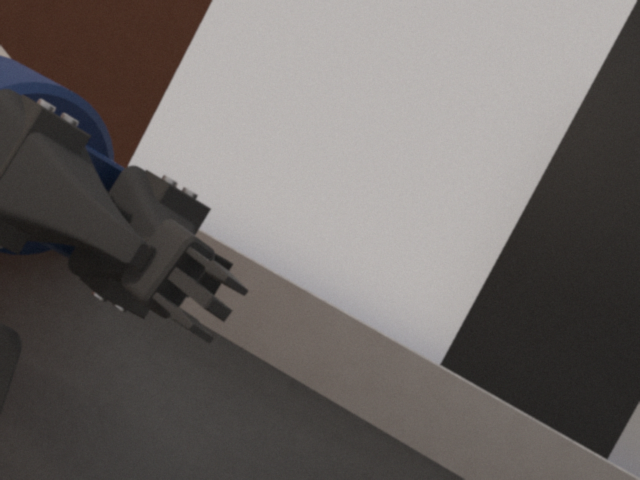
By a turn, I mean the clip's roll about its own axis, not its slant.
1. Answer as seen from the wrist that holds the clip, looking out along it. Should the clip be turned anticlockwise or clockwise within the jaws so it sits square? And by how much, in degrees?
clockwise, 5°

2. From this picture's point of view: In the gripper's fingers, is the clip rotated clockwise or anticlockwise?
clockwise

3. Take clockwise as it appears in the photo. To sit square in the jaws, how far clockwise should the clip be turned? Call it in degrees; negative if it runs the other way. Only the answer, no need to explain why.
-5

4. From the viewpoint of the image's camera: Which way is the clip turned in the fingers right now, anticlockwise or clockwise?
clockwise
